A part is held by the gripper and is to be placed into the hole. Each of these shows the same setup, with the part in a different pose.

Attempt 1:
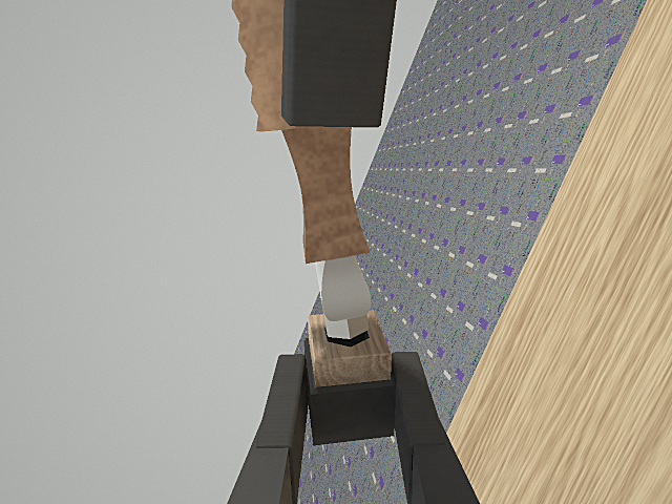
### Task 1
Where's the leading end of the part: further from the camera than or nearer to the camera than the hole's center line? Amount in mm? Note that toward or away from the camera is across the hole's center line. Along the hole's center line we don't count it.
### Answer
0 mm
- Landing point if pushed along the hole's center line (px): (347, 332)

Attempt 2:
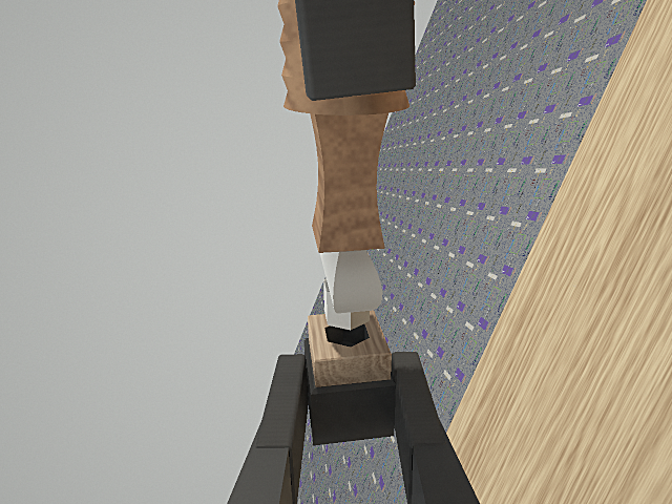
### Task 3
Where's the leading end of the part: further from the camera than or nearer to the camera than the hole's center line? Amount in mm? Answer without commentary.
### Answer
0 mm
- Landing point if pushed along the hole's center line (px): (346, 332)

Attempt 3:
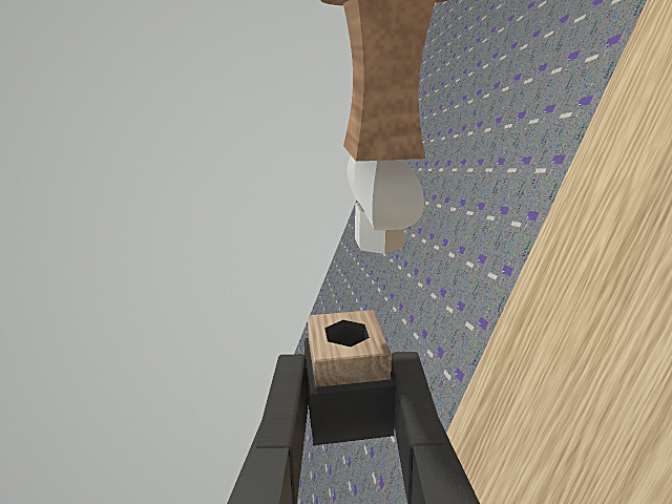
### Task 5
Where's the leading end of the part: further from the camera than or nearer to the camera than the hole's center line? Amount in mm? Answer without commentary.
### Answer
Further, 3 mm
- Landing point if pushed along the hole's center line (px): (376, 327)

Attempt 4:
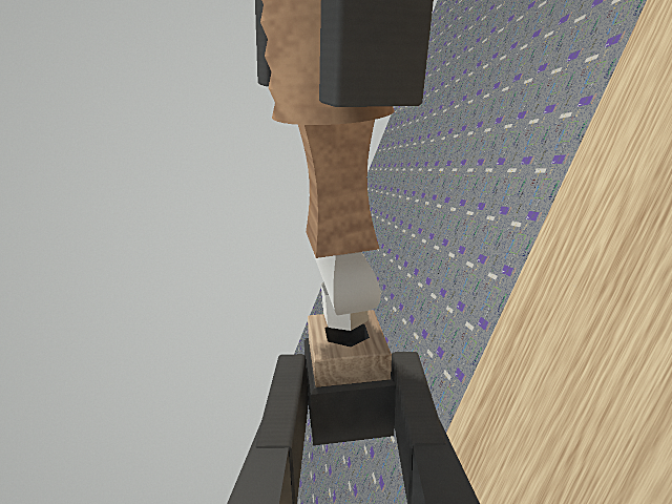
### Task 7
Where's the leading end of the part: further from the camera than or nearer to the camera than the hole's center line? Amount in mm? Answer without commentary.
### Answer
Further, 3 mm
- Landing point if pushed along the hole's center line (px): (345, 327)

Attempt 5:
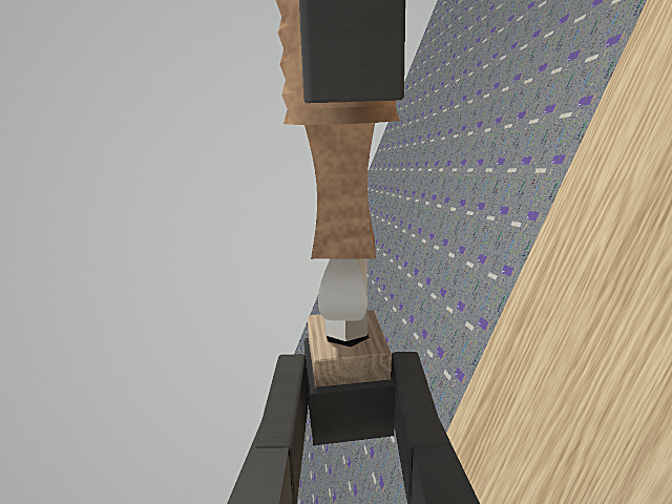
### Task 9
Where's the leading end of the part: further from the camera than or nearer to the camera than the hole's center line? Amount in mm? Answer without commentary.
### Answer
0 mm
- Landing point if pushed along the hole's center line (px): (346, 332)

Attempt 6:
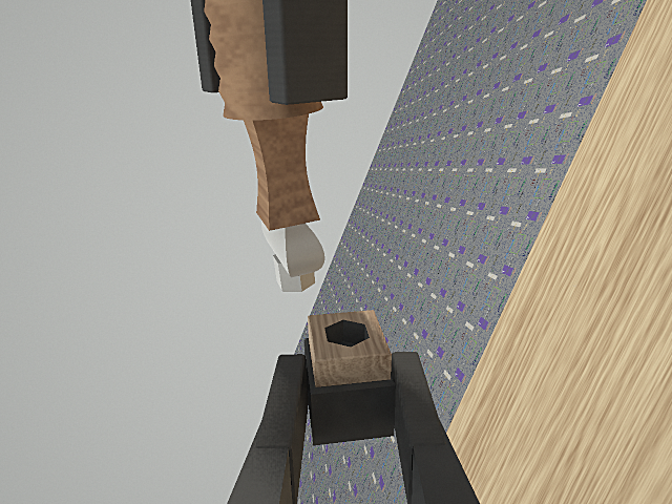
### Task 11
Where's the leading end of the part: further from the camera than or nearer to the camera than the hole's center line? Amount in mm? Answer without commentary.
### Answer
Further, 30 mm
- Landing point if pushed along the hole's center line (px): (296, 285)
